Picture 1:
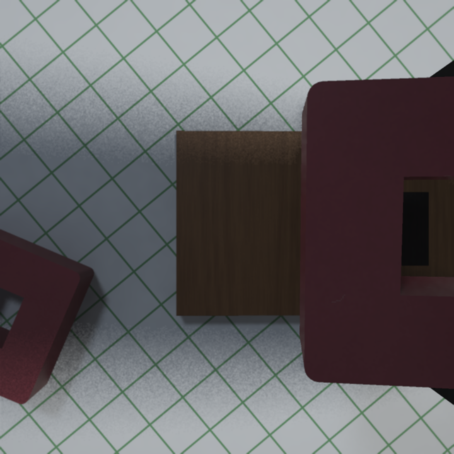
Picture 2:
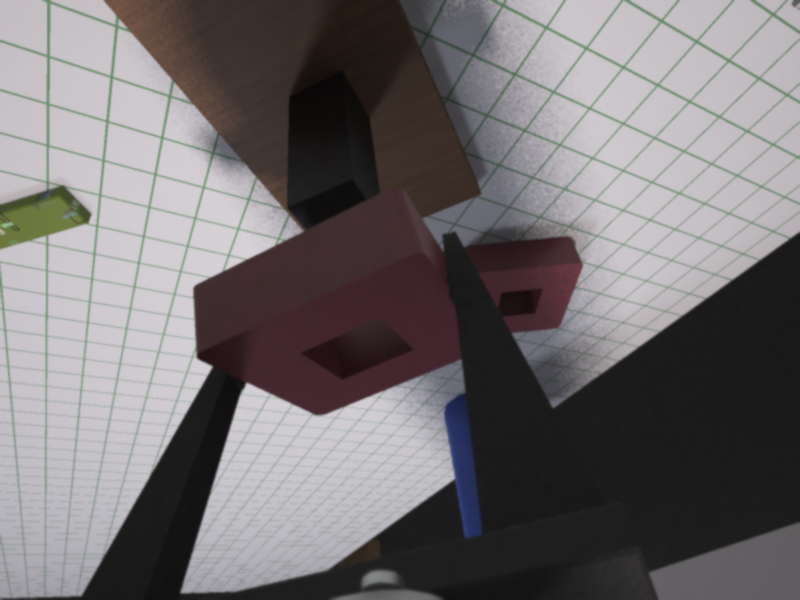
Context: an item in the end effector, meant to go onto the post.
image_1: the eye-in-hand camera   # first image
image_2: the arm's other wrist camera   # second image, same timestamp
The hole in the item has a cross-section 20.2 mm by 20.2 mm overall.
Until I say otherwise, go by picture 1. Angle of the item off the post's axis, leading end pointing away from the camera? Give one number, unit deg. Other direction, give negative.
+8

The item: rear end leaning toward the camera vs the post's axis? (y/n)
Yes

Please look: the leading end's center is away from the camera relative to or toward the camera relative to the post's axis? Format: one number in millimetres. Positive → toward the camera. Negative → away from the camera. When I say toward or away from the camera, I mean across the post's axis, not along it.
+2

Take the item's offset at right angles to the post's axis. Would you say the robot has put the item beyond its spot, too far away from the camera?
No

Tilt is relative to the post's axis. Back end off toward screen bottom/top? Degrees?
Toward screen bottom, 5°

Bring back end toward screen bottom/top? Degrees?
Toward screen top, 5°
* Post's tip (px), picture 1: [392, 228]
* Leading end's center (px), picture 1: [428, 228]
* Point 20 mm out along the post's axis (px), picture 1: [429, 229]
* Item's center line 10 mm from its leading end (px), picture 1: [447, 233]
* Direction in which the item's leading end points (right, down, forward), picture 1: [0.12, -0.08, 0.99]
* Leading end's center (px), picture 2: [345, 291]
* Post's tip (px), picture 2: [337, 217]
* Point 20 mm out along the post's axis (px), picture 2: [340, 272]
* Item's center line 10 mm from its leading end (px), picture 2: [353, 324]
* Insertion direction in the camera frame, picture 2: [-0.11, -0.79, 0.61]
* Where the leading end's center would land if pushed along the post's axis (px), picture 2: [341, 223]
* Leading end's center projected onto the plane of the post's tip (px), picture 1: [383, 228]
